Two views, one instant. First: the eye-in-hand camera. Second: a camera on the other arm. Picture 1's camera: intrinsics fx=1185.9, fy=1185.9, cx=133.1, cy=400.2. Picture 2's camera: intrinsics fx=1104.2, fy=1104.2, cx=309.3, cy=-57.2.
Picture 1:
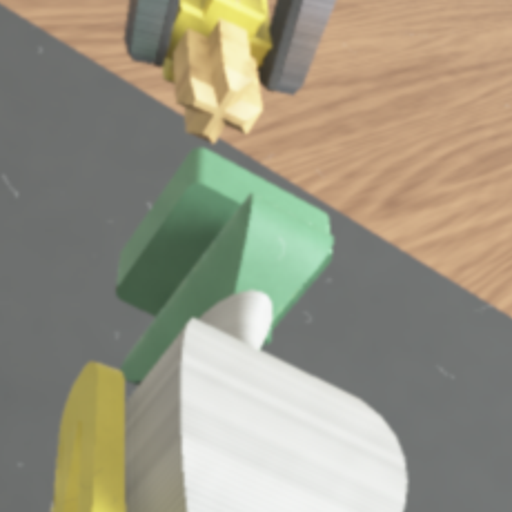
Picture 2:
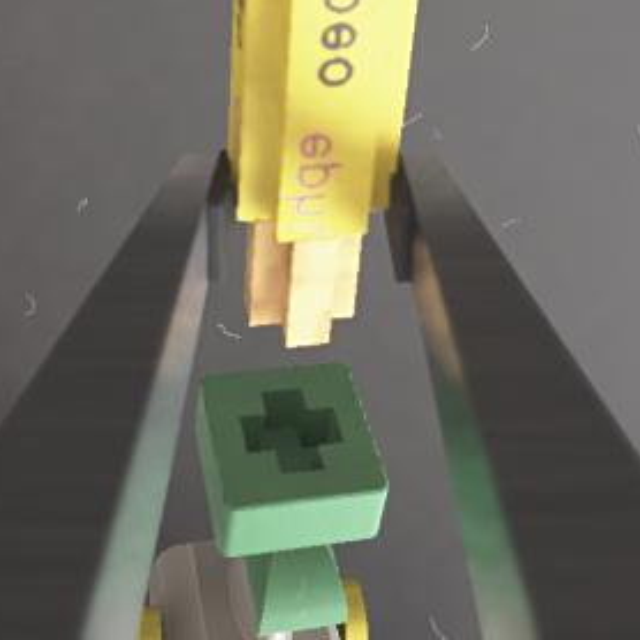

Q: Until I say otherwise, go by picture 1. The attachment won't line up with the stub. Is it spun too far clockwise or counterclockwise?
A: It's spun 3° too far clockwise.
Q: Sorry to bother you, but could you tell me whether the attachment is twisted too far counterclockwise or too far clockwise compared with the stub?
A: Clockwise
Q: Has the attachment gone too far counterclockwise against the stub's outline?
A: No
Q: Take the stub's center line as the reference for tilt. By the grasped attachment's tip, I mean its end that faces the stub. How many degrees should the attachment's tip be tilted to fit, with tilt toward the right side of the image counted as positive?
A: -4°
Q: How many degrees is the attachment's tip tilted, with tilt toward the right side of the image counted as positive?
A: 4°
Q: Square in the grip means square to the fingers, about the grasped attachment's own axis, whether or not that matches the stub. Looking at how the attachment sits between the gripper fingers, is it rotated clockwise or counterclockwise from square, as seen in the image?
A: Clockwise
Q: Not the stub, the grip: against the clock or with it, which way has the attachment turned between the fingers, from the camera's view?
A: with
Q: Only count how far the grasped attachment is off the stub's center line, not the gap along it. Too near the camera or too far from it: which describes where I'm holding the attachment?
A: Too far from it.
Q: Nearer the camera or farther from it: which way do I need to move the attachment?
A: Nearer the camera.
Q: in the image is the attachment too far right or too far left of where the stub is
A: too far left
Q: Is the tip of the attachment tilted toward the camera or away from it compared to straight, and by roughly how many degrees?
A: Away from the camera, 2°
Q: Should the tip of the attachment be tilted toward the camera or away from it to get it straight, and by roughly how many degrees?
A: Toward the camera, 2°
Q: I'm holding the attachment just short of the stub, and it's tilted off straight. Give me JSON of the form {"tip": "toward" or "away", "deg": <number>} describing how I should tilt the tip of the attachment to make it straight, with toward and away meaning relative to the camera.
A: {"tip": "toward", "deg": 2}
